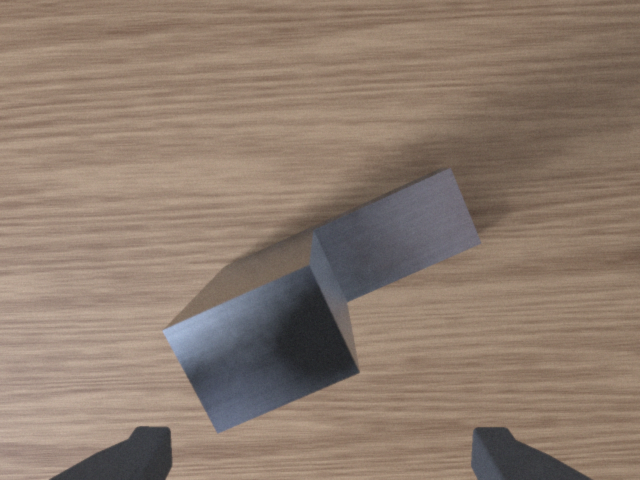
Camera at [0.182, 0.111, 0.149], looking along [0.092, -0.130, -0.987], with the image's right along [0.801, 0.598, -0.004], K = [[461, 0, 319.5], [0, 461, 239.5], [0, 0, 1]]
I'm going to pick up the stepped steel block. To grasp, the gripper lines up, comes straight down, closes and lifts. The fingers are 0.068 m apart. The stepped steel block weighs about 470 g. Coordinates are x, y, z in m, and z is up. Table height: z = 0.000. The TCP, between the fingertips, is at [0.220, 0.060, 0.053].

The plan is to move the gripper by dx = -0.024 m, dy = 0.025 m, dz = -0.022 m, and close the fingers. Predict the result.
It's held firmly, and lifts cleanly.

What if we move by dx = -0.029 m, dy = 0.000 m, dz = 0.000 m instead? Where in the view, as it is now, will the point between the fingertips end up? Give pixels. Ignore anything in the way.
[215, 373]

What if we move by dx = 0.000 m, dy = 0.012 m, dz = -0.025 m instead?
[347, 361]
